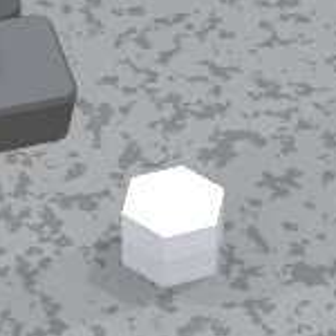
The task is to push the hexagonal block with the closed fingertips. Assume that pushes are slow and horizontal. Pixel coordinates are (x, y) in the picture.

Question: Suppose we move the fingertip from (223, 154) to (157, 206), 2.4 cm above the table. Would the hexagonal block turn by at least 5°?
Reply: Yes
